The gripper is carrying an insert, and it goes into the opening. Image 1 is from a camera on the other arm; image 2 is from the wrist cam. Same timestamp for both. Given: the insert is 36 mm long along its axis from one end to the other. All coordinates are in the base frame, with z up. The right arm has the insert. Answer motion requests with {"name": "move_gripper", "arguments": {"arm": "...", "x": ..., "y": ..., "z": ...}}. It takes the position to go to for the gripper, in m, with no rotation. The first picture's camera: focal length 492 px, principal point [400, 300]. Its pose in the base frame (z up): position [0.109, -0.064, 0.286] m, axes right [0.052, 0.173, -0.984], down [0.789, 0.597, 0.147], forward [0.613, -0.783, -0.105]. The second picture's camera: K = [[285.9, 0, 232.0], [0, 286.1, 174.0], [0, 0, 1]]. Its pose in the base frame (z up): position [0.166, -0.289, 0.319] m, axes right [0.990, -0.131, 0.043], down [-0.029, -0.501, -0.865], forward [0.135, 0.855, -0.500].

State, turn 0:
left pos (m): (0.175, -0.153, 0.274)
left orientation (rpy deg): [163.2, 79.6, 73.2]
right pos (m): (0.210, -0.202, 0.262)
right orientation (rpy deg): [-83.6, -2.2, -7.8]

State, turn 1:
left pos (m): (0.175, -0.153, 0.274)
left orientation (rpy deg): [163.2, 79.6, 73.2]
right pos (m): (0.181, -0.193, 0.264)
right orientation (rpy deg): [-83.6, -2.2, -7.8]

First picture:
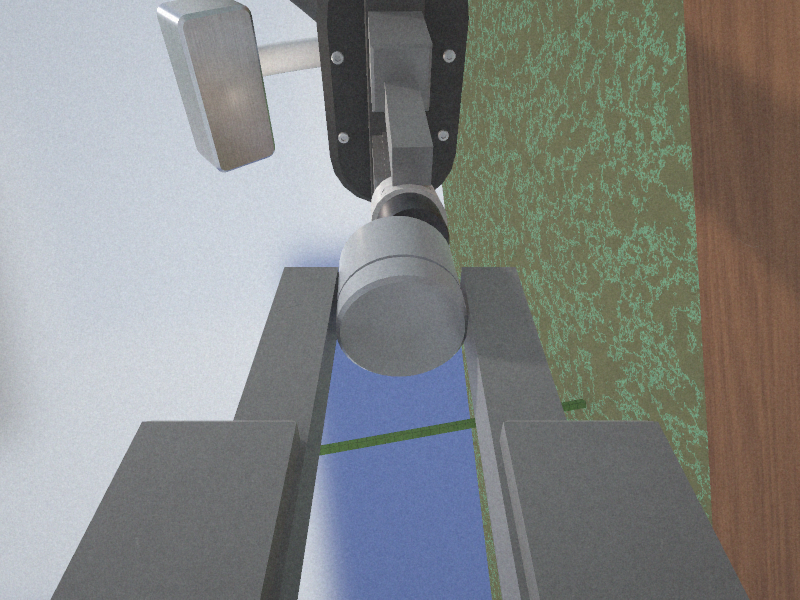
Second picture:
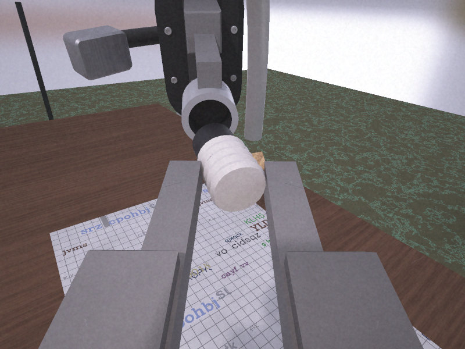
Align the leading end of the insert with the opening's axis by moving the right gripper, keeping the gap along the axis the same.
{"name": "move_gripper", "arguments": {"arm": "right", "x": 0.181, "y": -0.194, "z": 0.269}}

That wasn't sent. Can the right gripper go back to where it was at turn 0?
{"name": "move_gripper", "arguments": {"arm": "right", "x": 0.210, "y": -0.202, "z": 0.262}}
